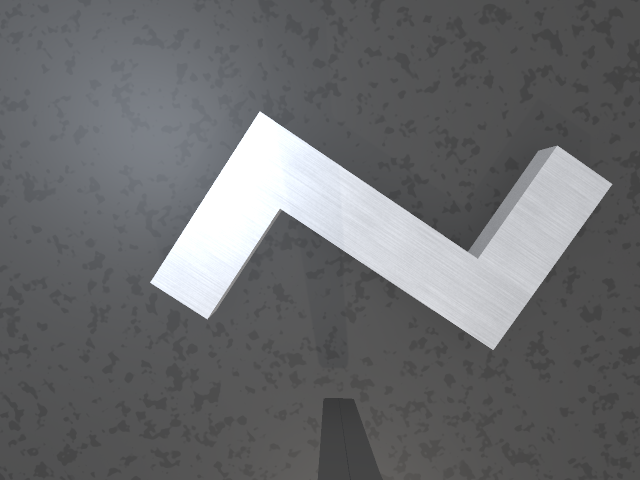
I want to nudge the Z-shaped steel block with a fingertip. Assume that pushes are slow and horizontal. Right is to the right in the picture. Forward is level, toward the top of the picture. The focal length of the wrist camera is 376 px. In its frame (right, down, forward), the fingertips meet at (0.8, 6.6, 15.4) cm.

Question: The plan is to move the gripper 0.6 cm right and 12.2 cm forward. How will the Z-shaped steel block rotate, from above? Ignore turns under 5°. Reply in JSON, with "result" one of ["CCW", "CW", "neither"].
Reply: {"result": "CW"}

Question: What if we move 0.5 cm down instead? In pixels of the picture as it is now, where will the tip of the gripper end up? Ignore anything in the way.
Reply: (337, 396)

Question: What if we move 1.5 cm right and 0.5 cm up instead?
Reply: (375, 407)

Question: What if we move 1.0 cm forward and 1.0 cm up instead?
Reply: (339, 390)
